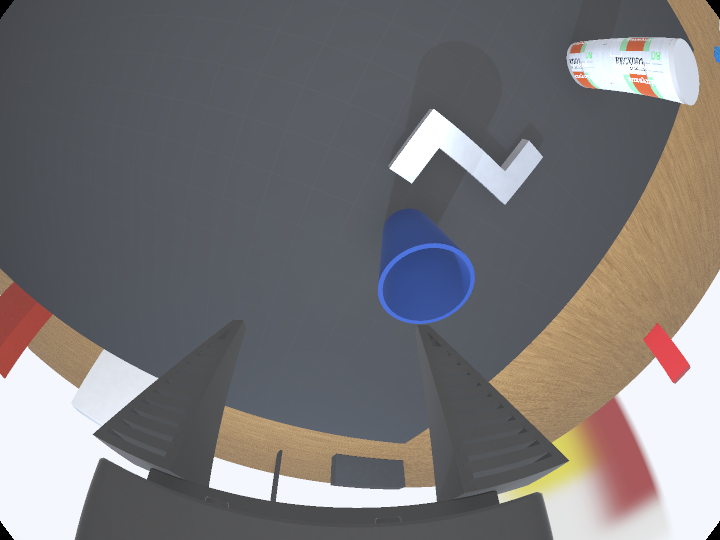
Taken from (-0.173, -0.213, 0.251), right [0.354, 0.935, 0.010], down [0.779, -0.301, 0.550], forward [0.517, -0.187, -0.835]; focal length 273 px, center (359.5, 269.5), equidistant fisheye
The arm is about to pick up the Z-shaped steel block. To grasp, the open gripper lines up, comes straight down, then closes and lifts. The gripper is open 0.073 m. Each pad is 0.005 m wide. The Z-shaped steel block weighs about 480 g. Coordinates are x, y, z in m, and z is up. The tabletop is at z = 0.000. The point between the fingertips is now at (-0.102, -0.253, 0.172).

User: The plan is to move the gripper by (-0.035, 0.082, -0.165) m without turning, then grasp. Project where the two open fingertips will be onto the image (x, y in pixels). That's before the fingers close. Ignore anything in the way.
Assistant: (375, 130) and (456, 138)

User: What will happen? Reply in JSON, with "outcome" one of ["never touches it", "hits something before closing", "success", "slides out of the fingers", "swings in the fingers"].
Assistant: {"outcome": "hits something before closing"}
